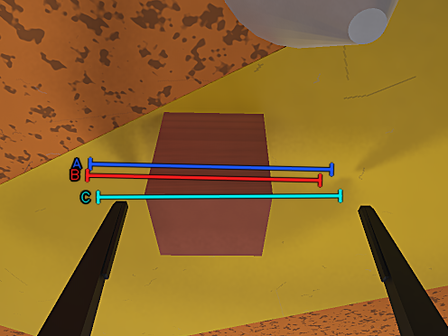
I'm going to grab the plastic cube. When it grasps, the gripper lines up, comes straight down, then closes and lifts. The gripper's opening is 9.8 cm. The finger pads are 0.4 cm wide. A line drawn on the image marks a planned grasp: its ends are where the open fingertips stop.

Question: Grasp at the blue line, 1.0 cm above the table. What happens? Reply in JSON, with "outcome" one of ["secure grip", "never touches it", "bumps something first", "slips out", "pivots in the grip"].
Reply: {"outcome": "secure grip"}
